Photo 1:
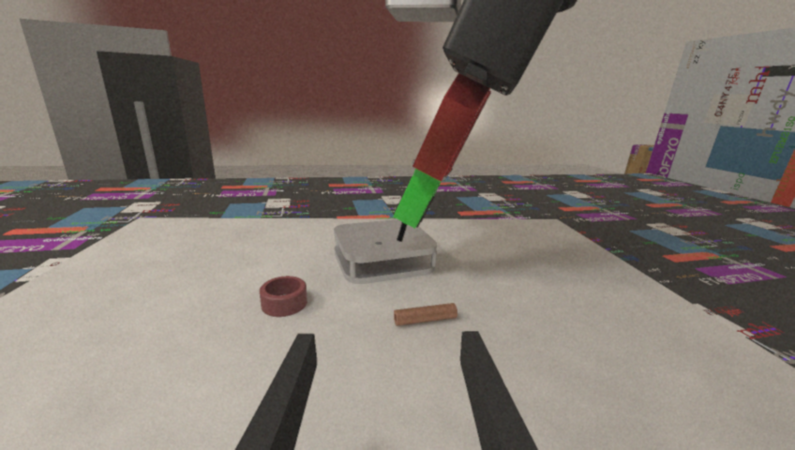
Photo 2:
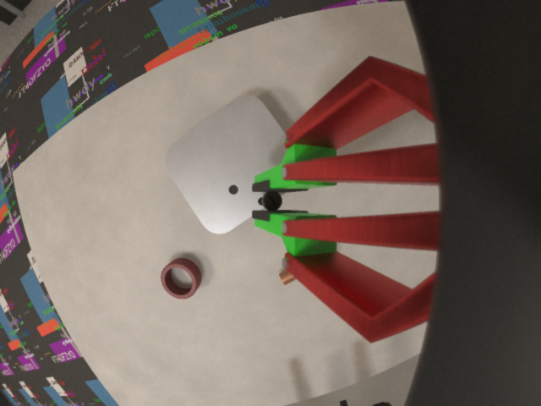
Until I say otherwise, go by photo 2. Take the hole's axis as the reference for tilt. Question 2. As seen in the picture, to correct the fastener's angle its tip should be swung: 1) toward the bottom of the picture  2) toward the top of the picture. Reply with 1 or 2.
2
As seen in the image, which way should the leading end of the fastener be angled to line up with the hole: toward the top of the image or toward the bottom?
top
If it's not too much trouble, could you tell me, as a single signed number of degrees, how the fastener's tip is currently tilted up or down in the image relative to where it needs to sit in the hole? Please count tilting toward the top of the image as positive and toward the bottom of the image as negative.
-4°
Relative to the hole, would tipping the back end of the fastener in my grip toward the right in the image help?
No
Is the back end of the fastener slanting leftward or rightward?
It slants rightward.
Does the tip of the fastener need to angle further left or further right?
Further right
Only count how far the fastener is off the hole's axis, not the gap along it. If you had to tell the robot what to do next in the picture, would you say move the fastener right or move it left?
I'd say move it left.
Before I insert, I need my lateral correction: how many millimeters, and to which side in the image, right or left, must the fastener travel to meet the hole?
22 mm, left
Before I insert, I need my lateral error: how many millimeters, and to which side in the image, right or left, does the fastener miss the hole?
22 mm, right
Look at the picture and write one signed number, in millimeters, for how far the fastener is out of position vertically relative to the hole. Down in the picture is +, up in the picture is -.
+8 mm
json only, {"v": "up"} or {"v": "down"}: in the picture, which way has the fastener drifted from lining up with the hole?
{"v": "down"}
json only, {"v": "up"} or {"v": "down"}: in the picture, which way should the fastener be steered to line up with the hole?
{"v": "up"}
